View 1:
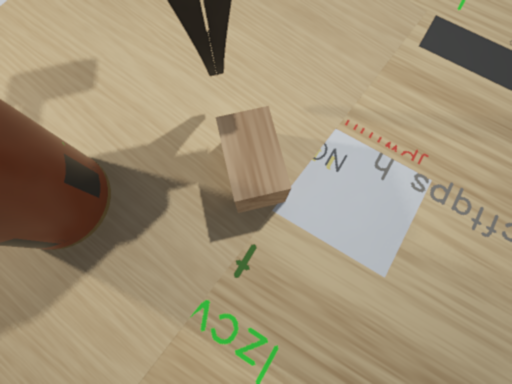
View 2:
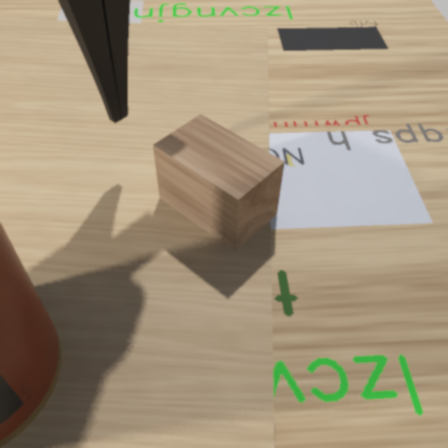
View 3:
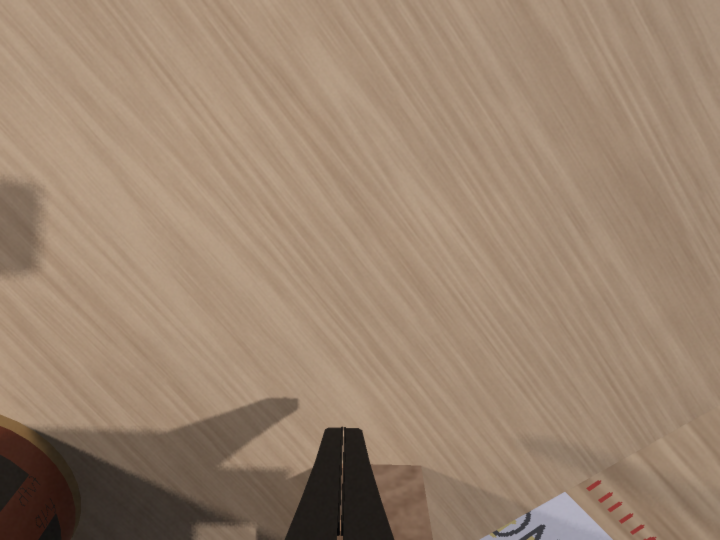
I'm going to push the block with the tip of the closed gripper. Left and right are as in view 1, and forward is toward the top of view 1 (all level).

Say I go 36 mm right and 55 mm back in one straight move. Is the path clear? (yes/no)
no
